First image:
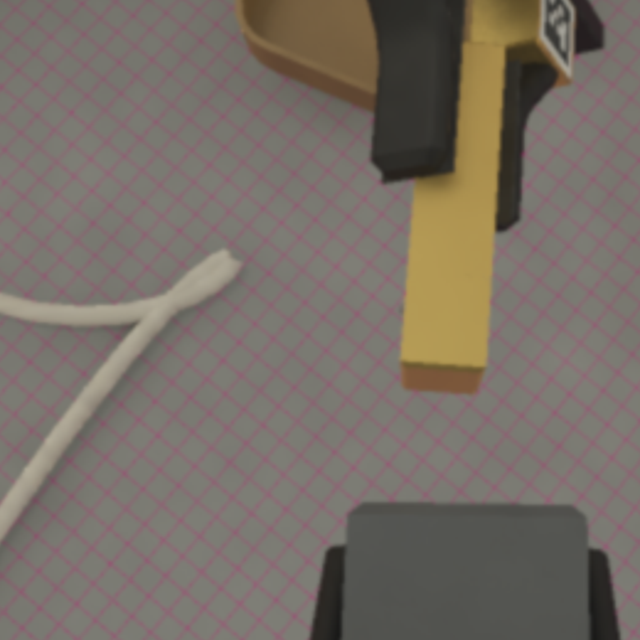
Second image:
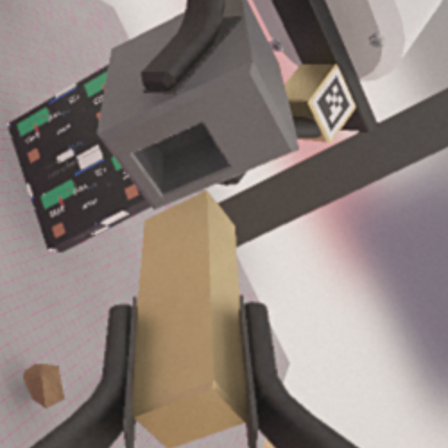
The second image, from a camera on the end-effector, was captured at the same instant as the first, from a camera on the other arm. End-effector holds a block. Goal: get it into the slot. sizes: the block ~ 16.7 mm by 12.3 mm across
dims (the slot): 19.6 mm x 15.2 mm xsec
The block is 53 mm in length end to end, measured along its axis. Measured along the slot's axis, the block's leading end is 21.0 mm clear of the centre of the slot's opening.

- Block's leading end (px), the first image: [441, 381]
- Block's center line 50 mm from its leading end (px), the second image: [189, 405]
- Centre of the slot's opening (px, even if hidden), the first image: [453, 521]

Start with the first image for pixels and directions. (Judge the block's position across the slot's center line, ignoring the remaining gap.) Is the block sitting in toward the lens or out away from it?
in

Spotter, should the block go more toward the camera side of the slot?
No
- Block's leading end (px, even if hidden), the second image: [189, 221]
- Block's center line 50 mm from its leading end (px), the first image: [461, 83]

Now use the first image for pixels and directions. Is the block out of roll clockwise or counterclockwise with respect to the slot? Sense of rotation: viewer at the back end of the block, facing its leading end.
Counterclockwise
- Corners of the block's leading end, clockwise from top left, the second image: [149, 218], [205, 191], [229, 223], [174, 249]

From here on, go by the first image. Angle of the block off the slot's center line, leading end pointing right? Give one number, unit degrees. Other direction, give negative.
-3
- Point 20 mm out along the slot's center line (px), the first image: [455, 389]
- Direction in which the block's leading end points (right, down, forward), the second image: [0.02, -0.59, 0.80]
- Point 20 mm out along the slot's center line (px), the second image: [181, 213]
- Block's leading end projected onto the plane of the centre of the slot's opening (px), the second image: [188, 166]
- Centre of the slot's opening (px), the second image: [181, 161]

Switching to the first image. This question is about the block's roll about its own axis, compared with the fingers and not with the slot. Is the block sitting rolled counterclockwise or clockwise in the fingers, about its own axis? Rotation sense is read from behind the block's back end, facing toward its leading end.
Counterclockwise

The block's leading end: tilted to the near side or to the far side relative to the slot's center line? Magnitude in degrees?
Far side, 1 deg
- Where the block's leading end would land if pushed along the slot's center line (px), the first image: [437, 521]

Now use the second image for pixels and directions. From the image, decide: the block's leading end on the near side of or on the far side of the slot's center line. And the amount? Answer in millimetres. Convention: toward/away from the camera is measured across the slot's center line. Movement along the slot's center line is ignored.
Far side, 1.6 mm

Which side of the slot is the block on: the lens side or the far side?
the far side

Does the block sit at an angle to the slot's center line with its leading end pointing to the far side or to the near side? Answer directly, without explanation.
Far side

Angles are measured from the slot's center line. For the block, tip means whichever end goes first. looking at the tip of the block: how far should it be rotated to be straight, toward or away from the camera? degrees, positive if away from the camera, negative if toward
-3°
